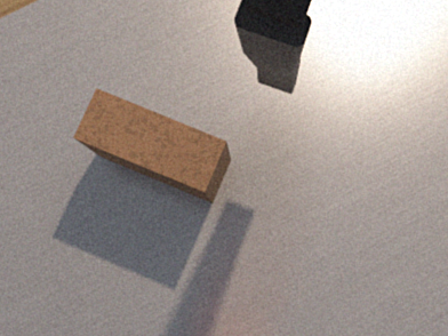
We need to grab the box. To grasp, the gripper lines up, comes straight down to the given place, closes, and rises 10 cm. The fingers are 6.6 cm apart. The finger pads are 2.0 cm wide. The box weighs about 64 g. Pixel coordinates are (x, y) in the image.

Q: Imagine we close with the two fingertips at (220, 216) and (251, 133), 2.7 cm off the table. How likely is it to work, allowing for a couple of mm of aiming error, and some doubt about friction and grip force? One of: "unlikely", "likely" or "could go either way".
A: unlikely
